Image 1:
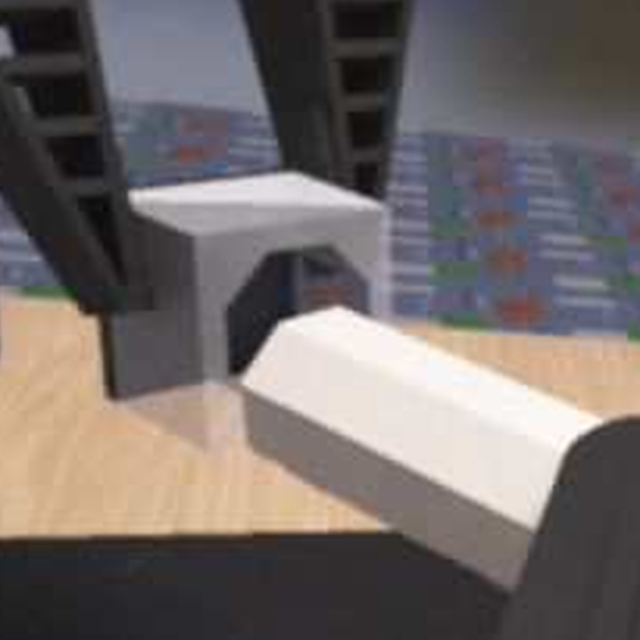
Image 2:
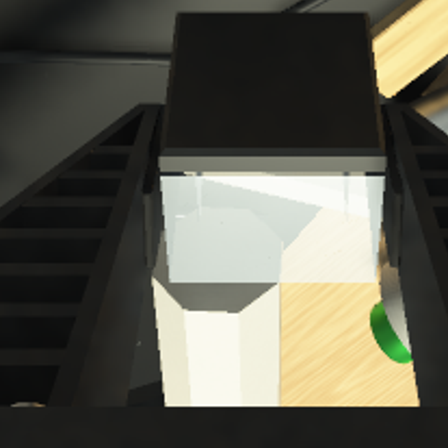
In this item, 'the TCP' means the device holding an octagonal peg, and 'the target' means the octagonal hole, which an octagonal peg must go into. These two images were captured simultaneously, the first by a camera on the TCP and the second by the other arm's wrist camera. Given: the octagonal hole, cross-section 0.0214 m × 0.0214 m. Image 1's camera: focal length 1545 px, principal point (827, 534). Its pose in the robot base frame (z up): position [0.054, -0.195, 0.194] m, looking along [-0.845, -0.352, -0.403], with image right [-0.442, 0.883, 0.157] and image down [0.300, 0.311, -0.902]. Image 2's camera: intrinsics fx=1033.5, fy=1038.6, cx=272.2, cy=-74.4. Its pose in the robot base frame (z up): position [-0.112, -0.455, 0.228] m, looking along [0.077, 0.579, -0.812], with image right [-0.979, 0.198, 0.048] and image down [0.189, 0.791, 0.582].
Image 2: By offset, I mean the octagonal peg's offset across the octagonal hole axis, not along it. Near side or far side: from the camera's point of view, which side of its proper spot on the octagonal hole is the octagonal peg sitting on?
Far side

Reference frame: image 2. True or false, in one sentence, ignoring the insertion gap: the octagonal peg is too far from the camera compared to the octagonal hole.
True, it is too far from the camera.
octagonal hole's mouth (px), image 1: (301, 328)
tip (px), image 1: (317, 393)
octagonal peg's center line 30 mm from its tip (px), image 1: (482, 472)
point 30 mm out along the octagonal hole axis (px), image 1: (453, 396)
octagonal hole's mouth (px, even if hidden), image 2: (272, 202)
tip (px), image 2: (218, 257)
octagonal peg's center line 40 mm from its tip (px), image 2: (224, 401)
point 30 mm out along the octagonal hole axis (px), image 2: (272, 325)
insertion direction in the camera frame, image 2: [0.00, -0.83, -0.56]
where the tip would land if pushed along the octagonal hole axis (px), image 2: (215, 190)
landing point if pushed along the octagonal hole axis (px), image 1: (242, 357)

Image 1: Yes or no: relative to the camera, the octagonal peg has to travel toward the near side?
No

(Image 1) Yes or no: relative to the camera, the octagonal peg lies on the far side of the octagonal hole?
No
